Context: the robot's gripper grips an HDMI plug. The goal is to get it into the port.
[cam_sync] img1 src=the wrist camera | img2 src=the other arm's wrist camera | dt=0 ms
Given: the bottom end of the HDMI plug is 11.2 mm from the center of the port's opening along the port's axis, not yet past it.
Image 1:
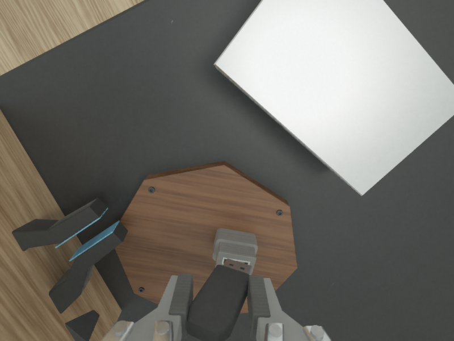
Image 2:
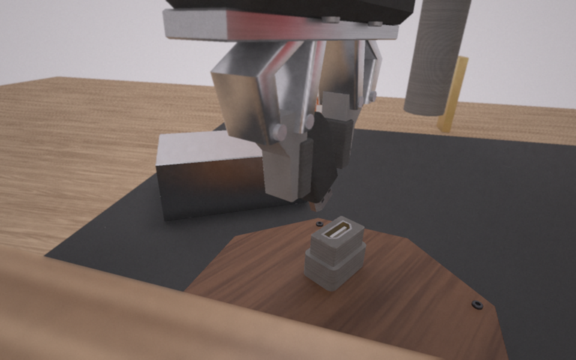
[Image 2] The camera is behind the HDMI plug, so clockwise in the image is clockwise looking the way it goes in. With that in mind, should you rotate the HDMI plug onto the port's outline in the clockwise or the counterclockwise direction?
Rotate it in the clockwise direction.
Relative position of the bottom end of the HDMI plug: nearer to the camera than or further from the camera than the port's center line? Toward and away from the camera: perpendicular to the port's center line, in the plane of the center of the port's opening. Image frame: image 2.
further
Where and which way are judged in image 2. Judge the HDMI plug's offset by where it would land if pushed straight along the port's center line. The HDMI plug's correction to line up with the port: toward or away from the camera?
Toward
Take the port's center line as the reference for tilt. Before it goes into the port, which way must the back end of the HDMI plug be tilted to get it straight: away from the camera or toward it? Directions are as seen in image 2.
The back end must be tilted 19.9° away from the camera.
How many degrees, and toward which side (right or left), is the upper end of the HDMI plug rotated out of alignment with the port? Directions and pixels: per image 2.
11.4° to the left
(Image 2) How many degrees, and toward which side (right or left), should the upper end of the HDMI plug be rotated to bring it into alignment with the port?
11.4° to the right
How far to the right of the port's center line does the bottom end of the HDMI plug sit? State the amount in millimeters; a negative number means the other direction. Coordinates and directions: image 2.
-8.2
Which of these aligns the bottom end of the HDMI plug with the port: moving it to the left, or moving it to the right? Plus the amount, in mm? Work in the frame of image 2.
right, 8.2 mm
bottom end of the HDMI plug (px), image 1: [239, 265]
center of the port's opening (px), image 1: [235, 264]
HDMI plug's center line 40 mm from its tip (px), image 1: [204, 328]
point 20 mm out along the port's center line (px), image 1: [236, 291]
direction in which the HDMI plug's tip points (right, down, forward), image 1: [0.39, -0.26, 0.89]
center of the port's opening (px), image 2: [338, 230]
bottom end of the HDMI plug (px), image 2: [323, 200]
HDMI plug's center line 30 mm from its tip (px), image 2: [311, 148]
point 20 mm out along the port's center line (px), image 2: [343, 190]
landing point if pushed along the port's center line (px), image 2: [321, 222]
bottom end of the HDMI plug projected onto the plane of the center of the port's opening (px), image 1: [238, 251]
